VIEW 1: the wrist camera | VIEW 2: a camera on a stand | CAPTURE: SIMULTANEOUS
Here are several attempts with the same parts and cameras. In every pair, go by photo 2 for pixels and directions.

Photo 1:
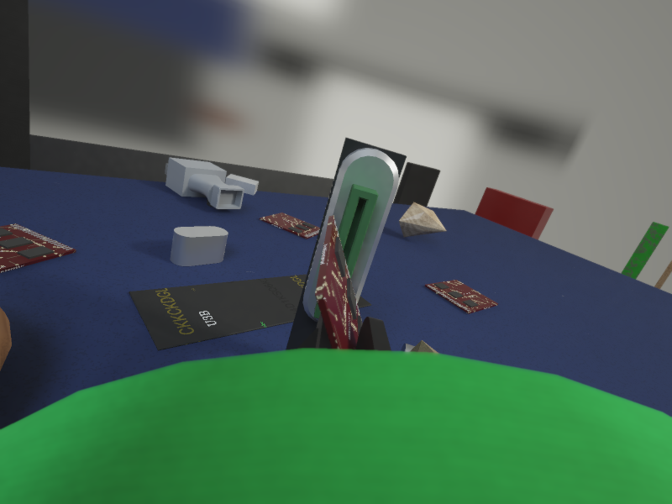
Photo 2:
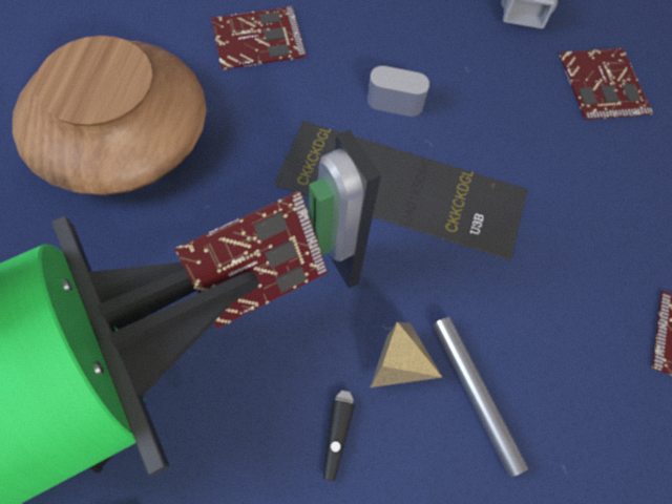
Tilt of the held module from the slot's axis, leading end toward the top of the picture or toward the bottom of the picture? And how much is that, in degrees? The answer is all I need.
0 deg
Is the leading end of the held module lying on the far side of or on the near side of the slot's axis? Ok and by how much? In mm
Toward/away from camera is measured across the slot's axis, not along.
2.8 mm to the far side
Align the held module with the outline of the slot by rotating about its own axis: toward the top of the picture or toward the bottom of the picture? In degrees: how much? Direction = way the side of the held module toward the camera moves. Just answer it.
30 deg down
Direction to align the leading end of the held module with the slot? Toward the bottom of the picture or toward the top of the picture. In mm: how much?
3.8 mm up
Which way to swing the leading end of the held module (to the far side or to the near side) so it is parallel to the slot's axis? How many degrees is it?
2 deg to the far side
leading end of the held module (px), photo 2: (314, 234)

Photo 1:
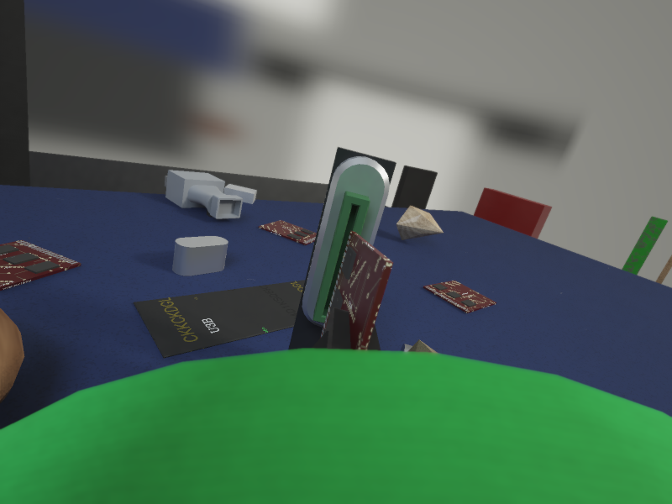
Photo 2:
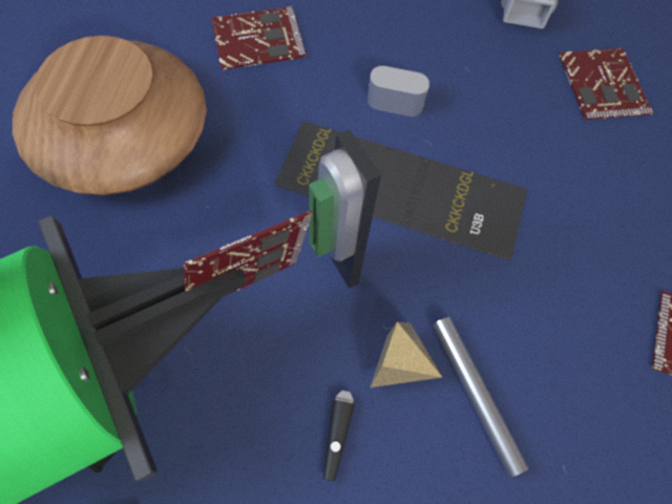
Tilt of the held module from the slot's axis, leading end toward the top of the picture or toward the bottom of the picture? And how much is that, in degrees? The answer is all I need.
2 deg down
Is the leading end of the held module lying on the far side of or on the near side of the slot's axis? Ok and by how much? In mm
6.7 mm to the far side
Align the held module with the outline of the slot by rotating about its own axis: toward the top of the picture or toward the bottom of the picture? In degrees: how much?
2 deg up
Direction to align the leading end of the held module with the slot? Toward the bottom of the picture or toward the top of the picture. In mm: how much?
3.6 mm up
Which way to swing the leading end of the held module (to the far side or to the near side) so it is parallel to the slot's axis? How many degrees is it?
10 deg to the near side
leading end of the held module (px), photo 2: (303, 239)

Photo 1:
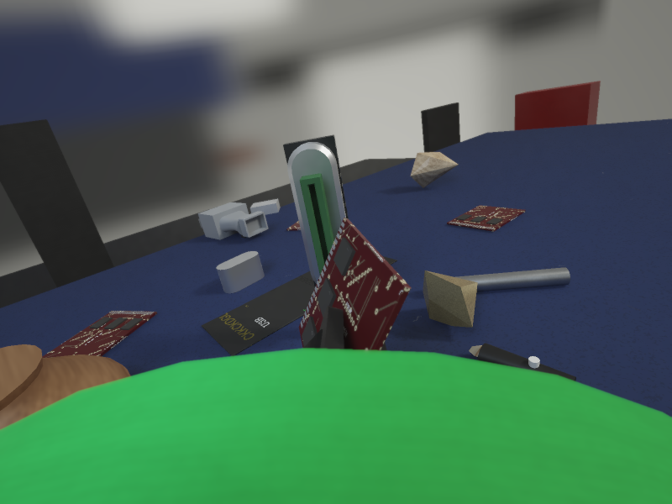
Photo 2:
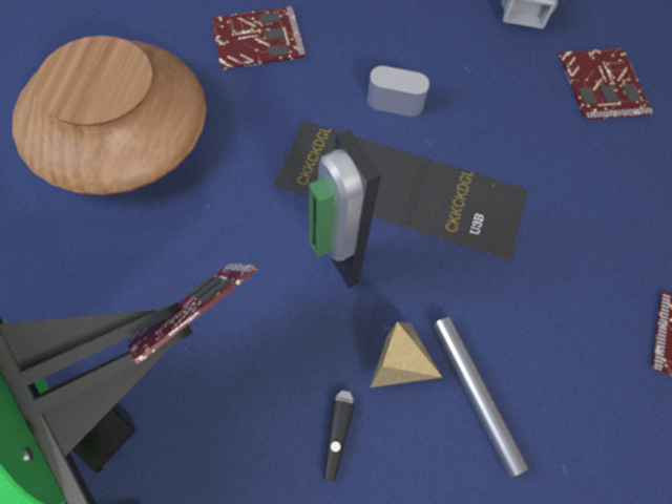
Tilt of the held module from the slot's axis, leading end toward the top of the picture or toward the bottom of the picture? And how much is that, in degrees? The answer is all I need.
12 deg up
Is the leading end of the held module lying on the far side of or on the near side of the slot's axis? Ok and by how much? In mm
1.9 mm to the far side
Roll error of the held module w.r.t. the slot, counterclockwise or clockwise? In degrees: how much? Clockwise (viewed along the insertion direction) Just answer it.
32 deg clockwise
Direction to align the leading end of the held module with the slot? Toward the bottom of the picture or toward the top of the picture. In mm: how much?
3.1 mm up
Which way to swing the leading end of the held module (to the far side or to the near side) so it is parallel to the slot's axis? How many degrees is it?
6 deg to the near side
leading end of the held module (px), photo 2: (243, 265)

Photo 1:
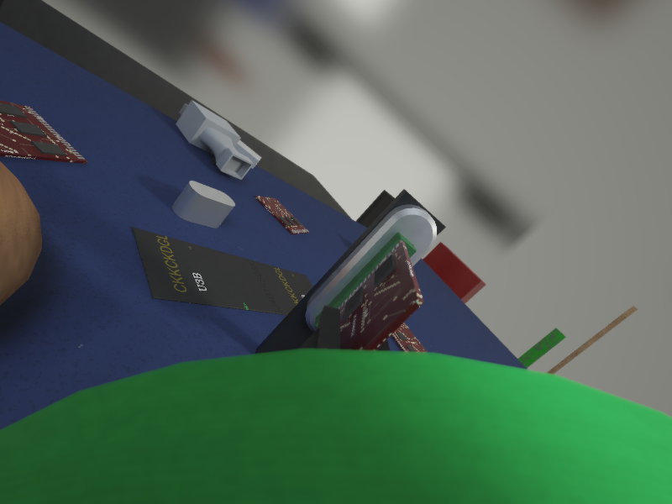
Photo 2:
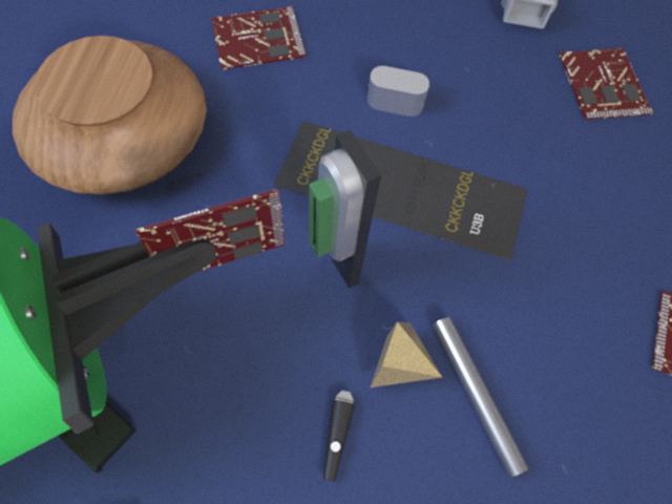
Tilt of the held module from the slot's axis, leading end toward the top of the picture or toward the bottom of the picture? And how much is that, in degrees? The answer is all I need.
8 deg down
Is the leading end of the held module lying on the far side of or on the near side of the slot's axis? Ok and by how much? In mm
1.0 mm to the near side
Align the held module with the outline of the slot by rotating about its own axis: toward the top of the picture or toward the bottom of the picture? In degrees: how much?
1 deg down
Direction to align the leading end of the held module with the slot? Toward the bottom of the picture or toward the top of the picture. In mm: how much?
7.2 mm down
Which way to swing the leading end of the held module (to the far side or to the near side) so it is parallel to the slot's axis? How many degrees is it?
4 deg to the far side
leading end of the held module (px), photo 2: (281, 219)

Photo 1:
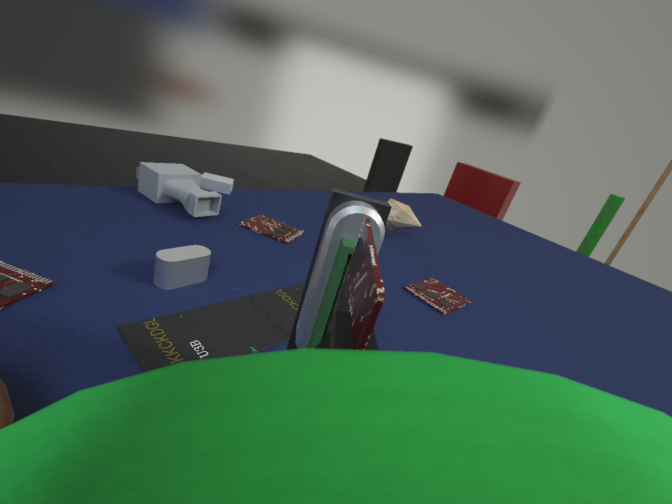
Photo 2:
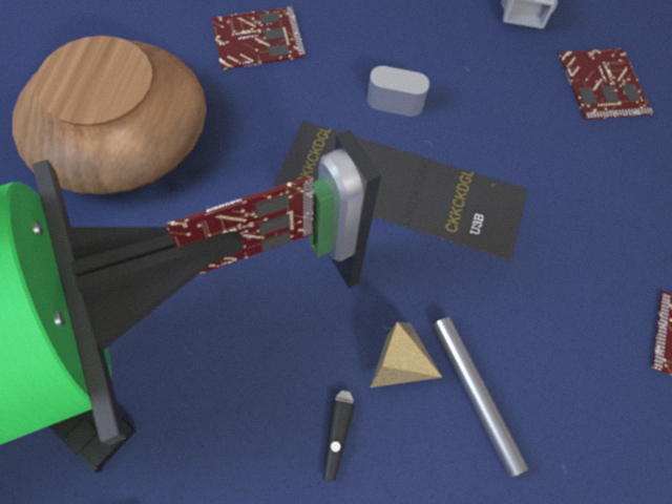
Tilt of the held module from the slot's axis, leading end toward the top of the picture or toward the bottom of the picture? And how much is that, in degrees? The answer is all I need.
6 deg down
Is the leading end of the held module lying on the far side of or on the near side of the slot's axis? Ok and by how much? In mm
13.6 mm to the near side
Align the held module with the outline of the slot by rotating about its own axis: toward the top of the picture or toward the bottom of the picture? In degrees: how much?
0 deg
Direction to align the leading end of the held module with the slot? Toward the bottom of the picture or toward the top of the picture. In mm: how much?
6.2 mm down
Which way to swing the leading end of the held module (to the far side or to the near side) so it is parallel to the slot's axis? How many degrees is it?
2 deg to the far side
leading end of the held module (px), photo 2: (312, 207)
